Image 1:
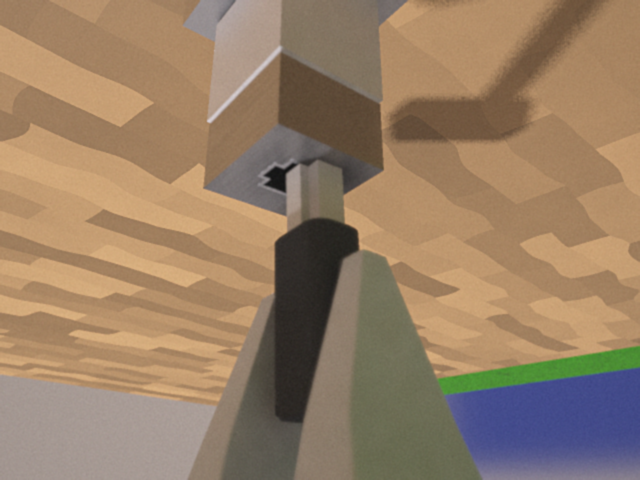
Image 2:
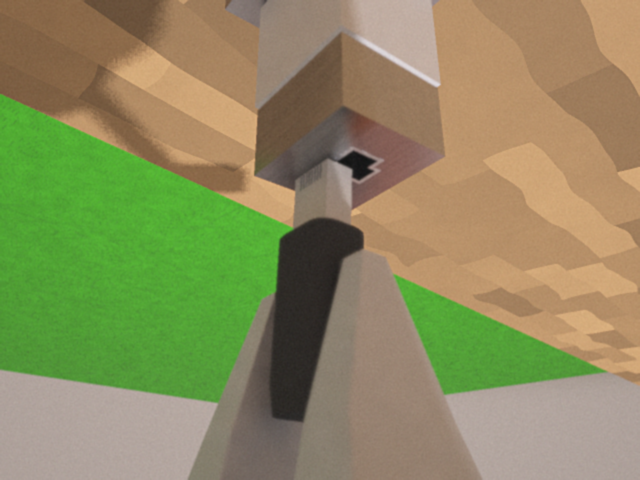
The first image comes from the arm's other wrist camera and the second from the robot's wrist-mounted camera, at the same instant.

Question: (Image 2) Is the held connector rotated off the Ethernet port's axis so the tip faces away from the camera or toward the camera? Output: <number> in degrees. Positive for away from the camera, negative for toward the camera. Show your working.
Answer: If it were straight, the held connector would be seen about 58° from end-on
It's seen about 59° from end-on
Its rear end leans 59 - 58 = 1° away from the camera, so its tip points toward the camera
=> -1

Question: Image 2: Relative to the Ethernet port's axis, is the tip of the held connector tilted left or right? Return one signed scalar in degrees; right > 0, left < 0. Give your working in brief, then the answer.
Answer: Tip at (323, 173)
30 mm back along its center line: (318, 304)
If it were straight, that would be at (323, 304)
The difference has a component of 5.2 px left
At about 5.05 px/mm, that's 5.2 / 5.05 = 1.0 mm
Its rear end leans asin(1.0 / 30) = 2° that way, so its tip points right
=> 2

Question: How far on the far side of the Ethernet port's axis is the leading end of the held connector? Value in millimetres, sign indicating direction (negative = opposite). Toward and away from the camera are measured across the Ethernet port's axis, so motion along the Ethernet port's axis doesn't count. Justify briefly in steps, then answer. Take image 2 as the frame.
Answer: Image 2: tip at (323, 173), Ethernet port at (347, 167)
Image 1: tip at (313, 175), Ethernet port at (290, 178)
Let g be the gap along the axis, d the offset away from image 2's camera, and s the offset to the right in image 2
s ≈ -5.3 mm
In image 2 it looks 1.2 mm out along the axis: 0.85 g + 0.53 d + 0.01 s = 1.2
In image 1 it looks -0.9 mm out along the axis: 0.86 g - 0.51 d + 0.05 s = -0.9
Solving: g = 0.3 mm, d = 1.8 mm
=> 1.8

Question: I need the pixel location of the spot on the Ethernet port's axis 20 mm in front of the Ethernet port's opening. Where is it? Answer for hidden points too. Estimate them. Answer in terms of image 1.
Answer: (288, 260)

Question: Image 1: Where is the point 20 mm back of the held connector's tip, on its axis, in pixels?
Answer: (316, 258)

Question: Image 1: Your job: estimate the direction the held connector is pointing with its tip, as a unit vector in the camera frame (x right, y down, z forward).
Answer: [-0.03, -0.90, 0.43]

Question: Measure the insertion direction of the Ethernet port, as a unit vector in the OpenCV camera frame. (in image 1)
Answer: [0.00, -0.91, 0.42]

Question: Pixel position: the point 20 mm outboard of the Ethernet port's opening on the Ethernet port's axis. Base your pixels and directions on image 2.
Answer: (349, 251)

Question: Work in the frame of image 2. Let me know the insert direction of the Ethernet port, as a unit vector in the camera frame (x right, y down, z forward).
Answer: [0.00, -0.91, 0.42]

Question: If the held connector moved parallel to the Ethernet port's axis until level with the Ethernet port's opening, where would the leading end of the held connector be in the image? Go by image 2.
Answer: (323, 172)

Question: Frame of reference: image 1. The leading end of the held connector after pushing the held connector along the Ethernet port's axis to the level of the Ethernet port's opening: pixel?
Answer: (313, 174)
